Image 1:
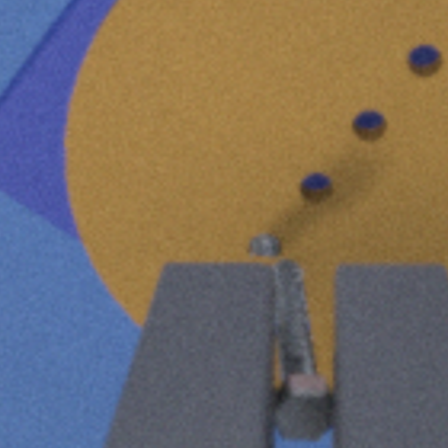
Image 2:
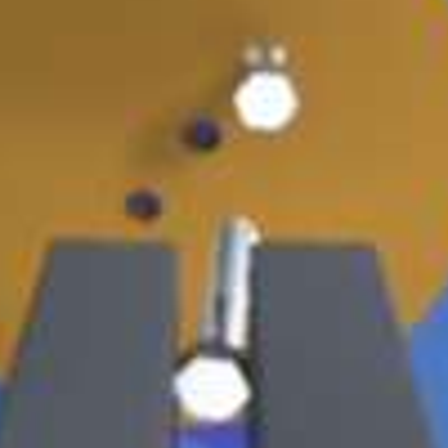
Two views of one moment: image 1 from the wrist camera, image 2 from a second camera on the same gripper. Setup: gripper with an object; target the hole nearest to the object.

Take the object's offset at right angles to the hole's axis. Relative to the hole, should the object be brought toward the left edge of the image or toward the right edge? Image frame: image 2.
It should be brought toward the left edge.
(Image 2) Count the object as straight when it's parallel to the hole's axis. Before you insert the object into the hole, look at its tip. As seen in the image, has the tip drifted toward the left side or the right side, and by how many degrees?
The right side, 5 degrees
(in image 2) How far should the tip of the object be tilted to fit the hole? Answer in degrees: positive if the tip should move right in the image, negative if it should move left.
-5°
